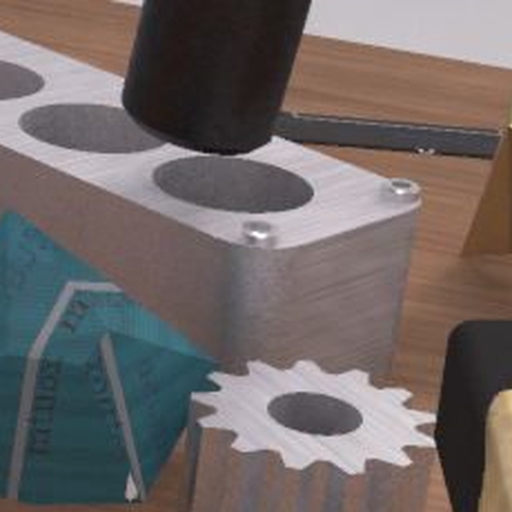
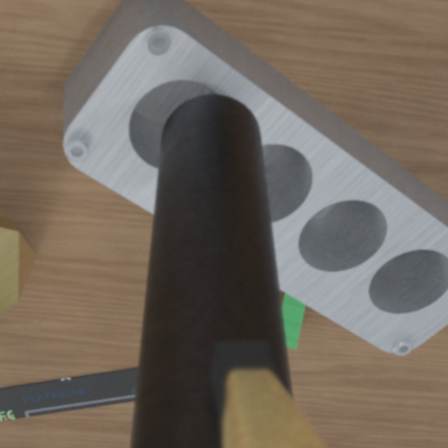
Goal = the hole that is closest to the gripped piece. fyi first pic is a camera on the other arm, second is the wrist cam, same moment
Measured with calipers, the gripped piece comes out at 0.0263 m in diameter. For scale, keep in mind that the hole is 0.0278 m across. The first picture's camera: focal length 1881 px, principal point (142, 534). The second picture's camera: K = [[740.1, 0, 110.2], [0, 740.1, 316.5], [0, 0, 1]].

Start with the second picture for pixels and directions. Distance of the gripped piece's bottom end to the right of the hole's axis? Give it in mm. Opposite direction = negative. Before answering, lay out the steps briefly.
Leading end at (210, 137), hole at (178, 127)
Gap along the axis ≈ 9.4 mm
Pushed straight in, it lands at (205, 121)
Its miss has a component of 28.1 px to the right
Scale that way ≈ 3.66 px/mm
Offset = 28.1 / 3.66 = 7.7 mm
Answer: 7.7
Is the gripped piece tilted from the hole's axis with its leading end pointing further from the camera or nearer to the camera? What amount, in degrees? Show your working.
If it were straight, the gripped piece would be seen about 30° from end-on
It's seen about 27° from end-on
Its back end leans 30 - 27 = 3° nearer to the camera, so its leading end points further from the camera
Answer: further, 3 deg
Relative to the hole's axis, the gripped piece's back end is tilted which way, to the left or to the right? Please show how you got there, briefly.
Leading end at (210, 137)
50 mm back along its center line: (211, 244)
If it were straight, that would be at (243, 250)
The difference has a component of 29.7 px to the left
At about 4.69 px/mm, that's 29.7 / 4.69 = 6.3 mm
Its back end leans asin(6.3 / 50) = 7° that way, so its leading end points to the right
Answer: left
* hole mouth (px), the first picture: (232, 183)
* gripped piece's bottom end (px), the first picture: (194, 127)
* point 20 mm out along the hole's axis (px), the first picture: (247, 68)
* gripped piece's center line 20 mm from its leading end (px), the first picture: (224, 11)
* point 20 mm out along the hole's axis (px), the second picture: (187, 164)
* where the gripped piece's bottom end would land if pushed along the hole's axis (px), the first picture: (188, 180)
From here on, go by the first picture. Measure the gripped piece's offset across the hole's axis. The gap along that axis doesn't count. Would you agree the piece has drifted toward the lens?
Yes
